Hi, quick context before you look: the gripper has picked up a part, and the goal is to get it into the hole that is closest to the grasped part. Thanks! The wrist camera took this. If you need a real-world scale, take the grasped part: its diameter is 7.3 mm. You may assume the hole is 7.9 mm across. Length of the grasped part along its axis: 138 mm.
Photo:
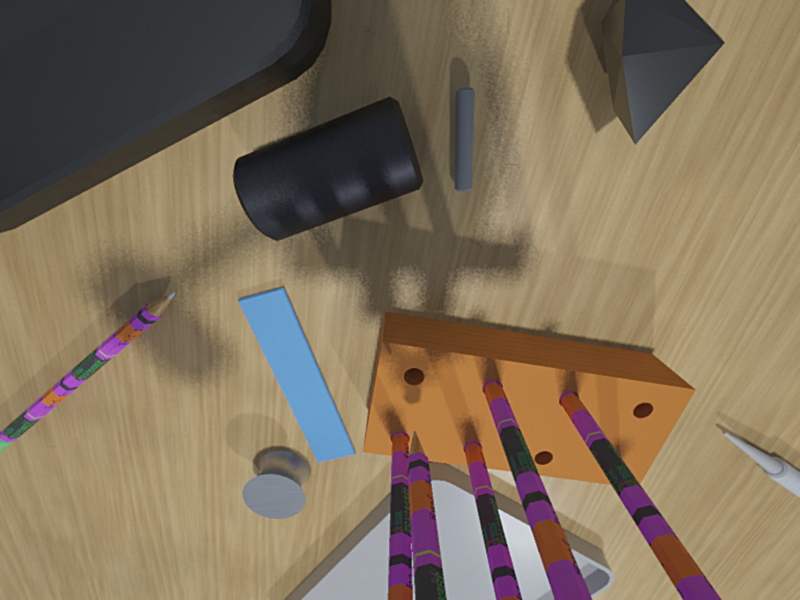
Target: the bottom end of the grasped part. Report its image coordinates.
(414, 431)

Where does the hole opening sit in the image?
(414, 376)

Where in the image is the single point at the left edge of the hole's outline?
(403, 377)

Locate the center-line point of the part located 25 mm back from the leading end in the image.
(420, 491)

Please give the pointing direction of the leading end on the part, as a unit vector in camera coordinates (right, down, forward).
[-0.03, -0.37, 0.93]

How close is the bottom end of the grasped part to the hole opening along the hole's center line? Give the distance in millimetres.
14.8 mm

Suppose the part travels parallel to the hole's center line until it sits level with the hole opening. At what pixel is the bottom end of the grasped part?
(413, 404)

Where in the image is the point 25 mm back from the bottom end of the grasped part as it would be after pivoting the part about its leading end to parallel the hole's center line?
(417, 493)

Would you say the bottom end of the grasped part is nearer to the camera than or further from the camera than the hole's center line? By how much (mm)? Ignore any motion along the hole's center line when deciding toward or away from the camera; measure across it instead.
Further, 13.0 mm

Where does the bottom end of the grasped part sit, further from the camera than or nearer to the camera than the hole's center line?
Further

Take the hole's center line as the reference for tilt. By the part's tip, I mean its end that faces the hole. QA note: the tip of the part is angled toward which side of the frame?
Left

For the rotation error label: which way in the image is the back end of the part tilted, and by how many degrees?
Right, 1.8°
